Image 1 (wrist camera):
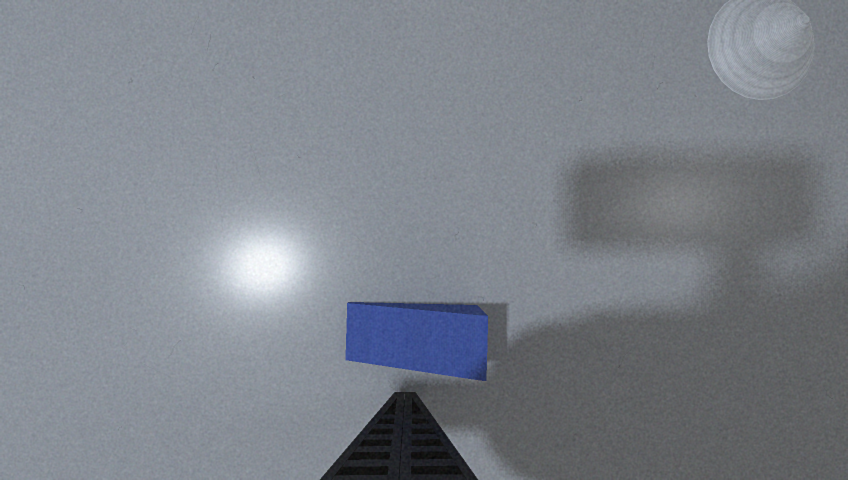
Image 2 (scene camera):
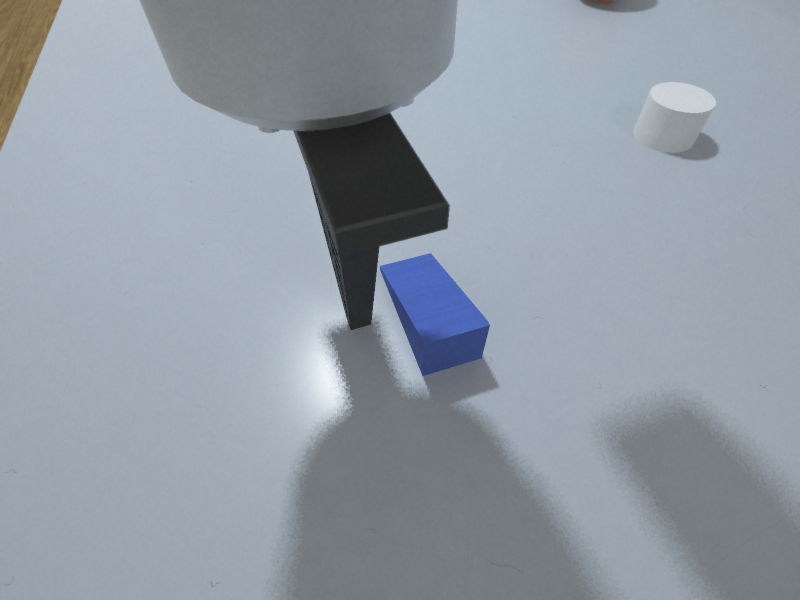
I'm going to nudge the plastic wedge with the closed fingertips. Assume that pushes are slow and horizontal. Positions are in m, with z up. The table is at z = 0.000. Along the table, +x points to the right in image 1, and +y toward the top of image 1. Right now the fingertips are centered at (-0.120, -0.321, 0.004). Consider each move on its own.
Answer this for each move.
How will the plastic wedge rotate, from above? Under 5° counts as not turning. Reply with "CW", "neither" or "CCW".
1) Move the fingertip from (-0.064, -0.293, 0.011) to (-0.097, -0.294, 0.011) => neither
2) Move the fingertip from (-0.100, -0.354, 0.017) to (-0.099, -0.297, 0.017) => CCW
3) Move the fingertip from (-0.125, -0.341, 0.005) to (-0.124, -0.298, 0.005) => CW
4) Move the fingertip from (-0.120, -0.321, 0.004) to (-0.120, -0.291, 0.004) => CW
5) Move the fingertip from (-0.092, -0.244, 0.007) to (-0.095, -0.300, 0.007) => CW
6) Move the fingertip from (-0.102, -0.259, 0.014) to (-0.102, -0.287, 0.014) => CW
